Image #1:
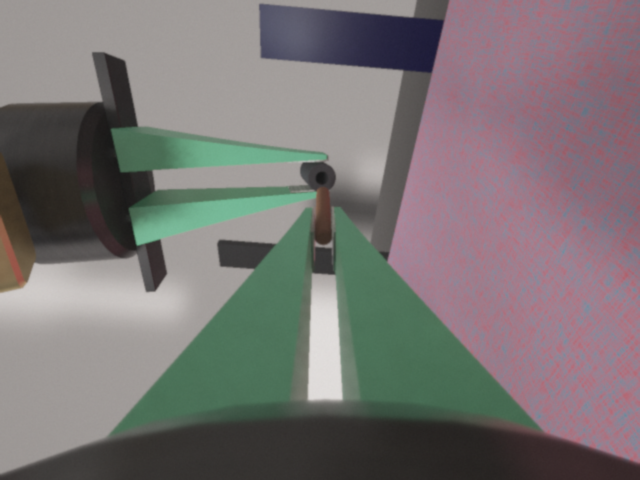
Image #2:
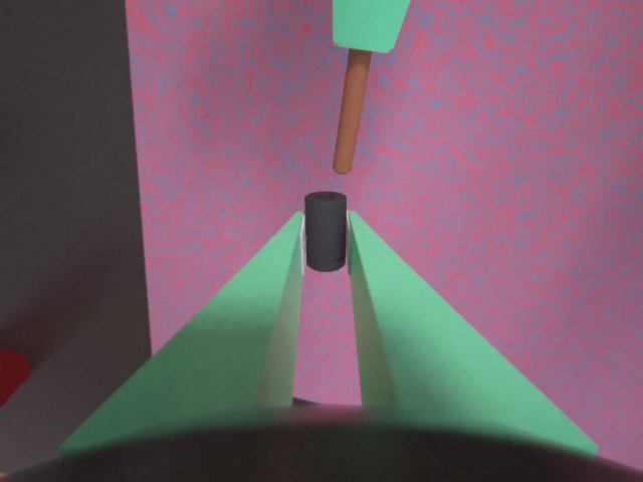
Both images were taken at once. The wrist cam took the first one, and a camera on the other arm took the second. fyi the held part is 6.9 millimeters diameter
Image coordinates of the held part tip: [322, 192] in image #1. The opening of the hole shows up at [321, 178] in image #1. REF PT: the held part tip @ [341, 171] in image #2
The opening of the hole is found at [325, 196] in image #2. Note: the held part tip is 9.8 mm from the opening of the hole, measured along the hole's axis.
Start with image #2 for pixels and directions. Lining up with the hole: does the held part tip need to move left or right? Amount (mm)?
Left, 5.8 mm

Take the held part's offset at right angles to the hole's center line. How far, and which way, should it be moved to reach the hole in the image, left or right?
5.8 mm left

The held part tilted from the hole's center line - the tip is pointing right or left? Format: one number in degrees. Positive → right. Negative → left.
-7

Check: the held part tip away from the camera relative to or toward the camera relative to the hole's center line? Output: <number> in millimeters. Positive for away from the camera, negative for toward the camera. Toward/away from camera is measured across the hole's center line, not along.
-1.7

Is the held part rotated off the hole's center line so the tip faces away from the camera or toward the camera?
Away

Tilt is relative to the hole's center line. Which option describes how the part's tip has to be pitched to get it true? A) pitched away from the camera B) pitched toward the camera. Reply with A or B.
B
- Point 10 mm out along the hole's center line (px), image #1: [326, 181]
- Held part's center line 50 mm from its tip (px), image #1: [323, 236]
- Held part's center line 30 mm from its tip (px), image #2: [355, 82]
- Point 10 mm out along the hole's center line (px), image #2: [325, 169]
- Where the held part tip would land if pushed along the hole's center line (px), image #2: [341, 197]
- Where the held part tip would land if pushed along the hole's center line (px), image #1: [319, 188]

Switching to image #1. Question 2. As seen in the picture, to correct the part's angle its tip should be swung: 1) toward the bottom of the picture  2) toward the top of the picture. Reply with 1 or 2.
1

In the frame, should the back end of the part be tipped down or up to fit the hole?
up
